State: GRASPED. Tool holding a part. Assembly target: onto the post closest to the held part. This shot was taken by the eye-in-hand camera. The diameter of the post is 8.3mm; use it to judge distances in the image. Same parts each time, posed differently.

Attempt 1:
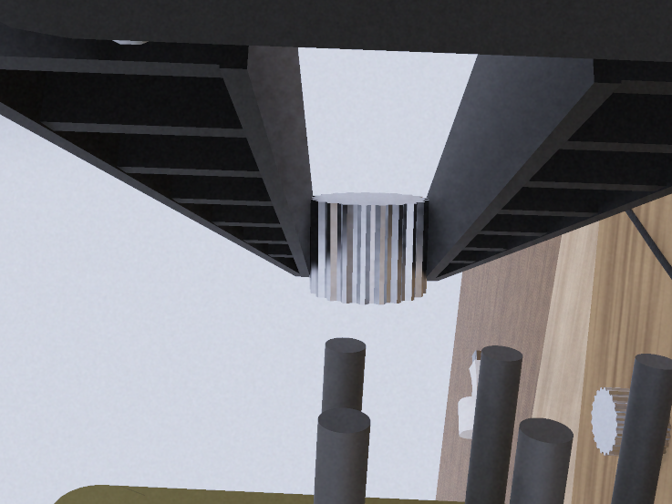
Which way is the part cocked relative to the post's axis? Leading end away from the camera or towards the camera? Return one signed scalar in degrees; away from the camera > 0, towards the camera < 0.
-3

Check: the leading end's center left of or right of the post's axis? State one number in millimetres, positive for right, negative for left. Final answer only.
4

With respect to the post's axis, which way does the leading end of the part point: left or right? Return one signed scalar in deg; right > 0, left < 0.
3
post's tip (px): (345, 344)
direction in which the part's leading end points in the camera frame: [-0.01, 0.98, 0.18]

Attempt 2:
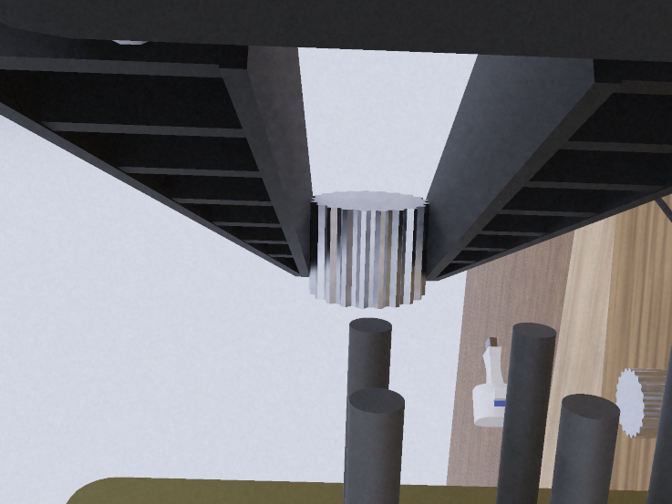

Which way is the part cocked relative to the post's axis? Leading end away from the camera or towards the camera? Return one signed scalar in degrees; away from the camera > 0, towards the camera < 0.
0

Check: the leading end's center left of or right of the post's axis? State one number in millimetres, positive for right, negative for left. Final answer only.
-1

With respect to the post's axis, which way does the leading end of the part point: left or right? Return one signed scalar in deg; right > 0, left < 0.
1
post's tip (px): (370, 324)
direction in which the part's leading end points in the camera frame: [-0.02, 0.97, 0.24]

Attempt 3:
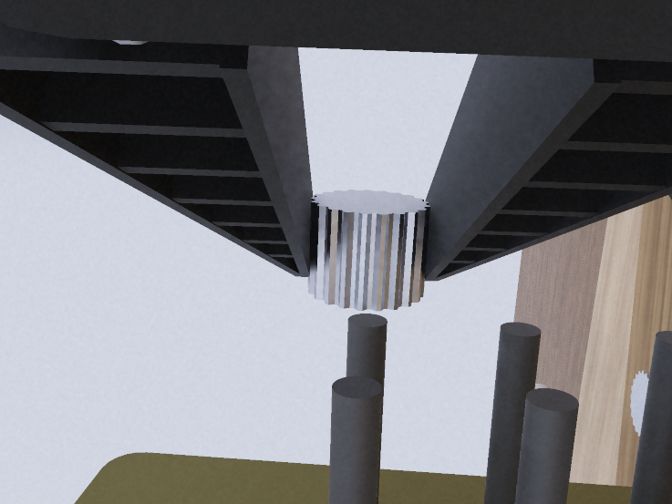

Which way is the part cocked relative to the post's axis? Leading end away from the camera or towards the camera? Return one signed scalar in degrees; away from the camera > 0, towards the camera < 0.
1

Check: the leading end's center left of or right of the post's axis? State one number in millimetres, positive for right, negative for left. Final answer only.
-1

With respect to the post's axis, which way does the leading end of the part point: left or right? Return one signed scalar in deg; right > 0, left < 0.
-1
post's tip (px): (367, 320)
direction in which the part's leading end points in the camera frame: [-0.05, 0.96, 0.27]

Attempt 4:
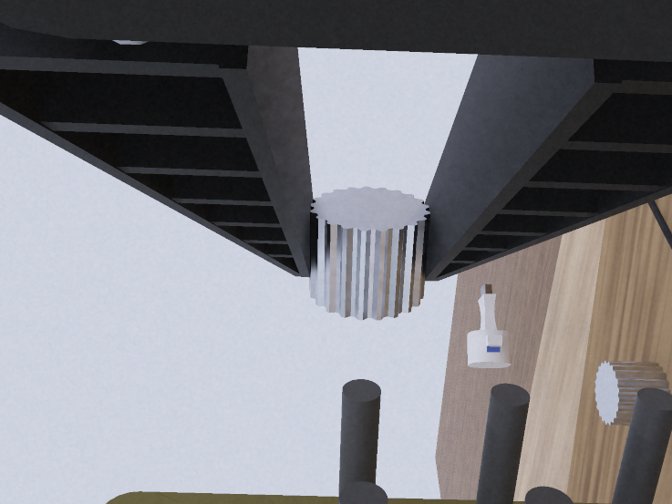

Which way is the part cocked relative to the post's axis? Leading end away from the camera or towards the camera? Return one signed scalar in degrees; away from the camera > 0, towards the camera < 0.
2

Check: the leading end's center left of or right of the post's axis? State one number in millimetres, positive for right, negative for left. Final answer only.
0

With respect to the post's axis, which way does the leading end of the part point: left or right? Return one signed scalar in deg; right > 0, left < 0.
0
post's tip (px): (361, 390)
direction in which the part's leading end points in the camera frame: [-0.03, 0.91, 0.42]

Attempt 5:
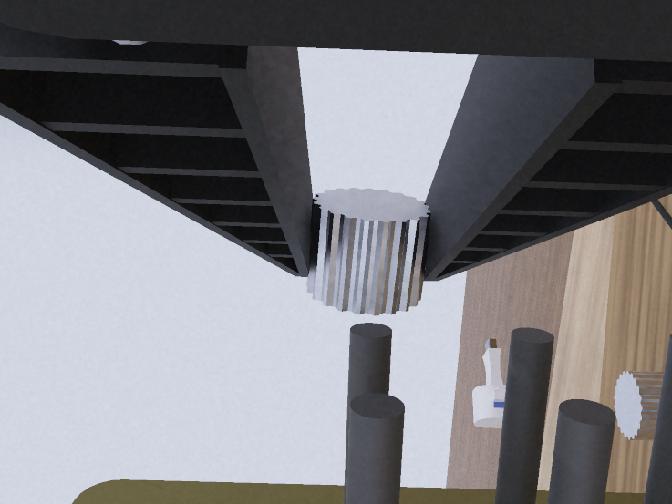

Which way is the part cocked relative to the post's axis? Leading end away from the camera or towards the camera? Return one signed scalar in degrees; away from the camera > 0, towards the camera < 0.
5

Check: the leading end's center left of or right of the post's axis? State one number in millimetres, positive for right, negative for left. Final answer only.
-2

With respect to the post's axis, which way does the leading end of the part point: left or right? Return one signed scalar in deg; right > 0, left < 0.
-3
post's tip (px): (371, 330)
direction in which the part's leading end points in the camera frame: [-0.09, 0.94, 0.33]

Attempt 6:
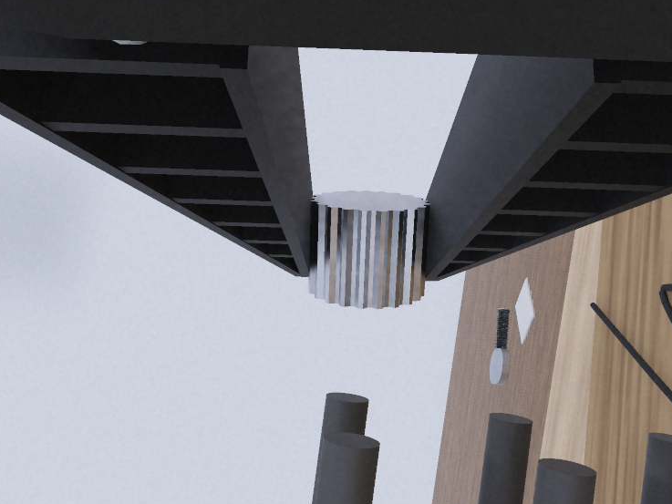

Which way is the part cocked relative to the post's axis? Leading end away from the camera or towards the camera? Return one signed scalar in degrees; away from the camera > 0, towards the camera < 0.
16

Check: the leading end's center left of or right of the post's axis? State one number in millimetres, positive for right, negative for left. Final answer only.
1

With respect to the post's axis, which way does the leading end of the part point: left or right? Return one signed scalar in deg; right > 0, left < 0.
5
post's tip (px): (347, 397)
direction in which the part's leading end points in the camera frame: [-0.04, 0.97, 0.24]

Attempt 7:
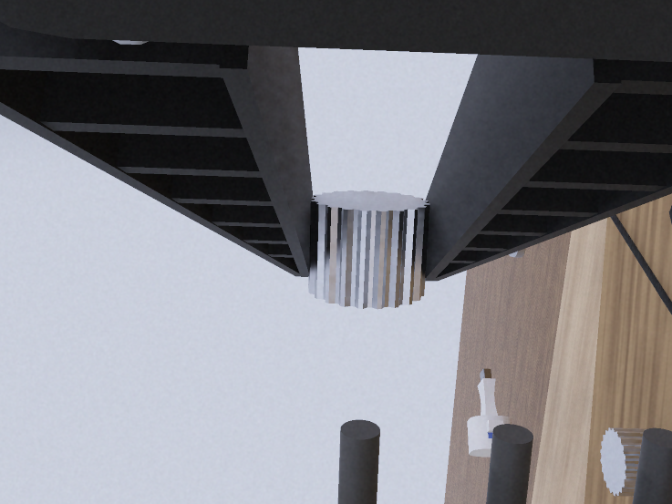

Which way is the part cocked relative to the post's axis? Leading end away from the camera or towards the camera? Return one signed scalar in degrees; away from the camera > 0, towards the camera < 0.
0

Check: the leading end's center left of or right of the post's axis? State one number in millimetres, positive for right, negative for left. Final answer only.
0

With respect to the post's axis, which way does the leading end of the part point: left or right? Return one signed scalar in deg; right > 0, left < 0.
0
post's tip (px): (360, 429)
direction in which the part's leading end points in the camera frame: [-0.04, 0.97, 0.24]

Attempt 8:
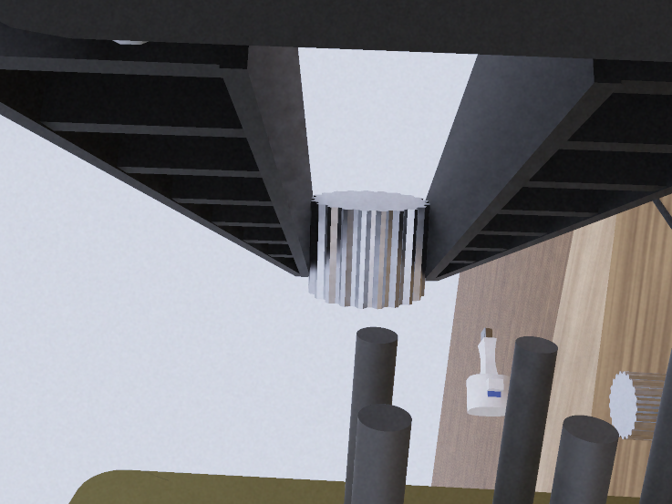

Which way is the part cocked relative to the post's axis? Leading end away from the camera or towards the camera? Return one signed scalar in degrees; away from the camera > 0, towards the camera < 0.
-2

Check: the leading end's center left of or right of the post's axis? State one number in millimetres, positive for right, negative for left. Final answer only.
-3

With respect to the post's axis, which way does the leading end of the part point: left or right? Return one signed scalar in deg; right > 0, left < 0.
2
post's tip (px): (377, 334)
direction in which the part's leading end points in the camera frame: [-0.04, 0.97, 0.24]
